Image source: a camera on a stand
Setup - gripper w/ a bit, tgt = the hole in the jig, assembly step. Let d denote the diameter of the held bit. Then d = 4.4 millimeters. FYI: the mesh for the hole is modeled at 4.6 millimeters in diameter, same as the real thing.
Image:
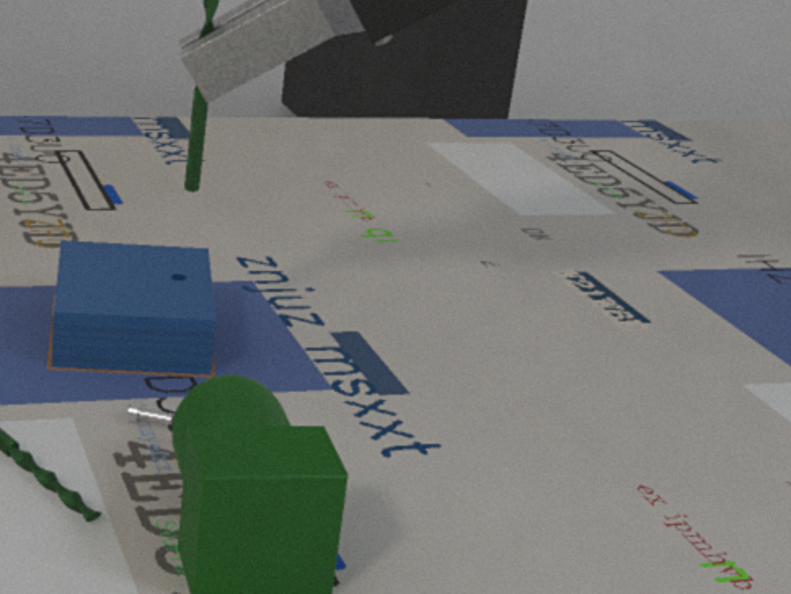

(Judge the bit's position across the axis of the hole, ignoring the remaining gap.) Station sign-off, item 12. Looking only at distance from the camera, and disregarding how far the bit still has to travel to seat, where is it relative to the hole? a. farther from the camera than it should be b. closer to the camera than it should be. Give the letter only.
b
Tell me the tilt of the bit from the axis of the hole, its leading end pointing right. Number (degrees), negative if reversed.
-1
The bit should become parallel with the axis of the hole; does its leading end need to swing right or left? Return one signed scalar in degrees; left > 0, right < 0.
-1
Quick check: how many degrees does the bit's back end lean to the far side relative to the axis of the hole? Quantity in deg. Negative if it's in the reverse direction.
+1
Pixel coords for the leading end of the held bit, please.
[191, 189]
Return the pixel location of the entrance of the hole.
[178, 277]
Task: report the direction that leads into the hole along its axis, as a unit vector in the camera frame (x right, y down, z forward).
[-0.08, 0.88, 0.47]
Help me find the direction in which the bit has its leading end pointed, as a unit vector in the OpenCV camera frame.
[-0.10, 0.89, 0.45]
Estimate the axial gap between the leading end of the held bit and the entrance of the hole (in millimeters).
29.4 mm
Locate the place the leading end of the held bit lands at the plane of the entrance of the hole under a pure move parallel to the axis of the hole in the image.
[183, 282]
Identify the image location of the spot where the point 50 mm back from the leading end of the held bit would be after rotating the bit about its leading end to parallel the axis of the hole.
[206, 17]
